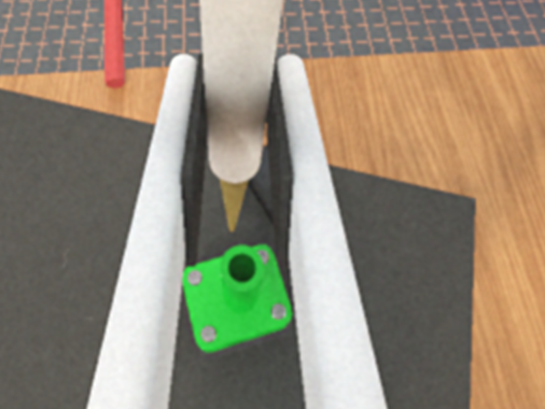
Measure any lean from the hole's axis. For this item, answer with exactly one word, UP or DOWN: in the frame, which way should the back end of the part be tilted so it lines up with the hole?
DOWN
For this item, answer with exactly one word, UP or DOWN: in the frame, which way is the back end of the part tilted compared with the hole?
UP
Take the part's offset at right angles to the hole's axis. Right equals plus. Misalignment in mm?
-3.2 mm
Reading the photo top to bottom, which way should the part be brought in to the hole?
Toward the bottom
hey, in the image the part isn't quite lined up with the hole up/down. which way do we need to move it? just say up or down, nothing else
down
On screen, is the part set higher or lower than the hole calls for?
higher
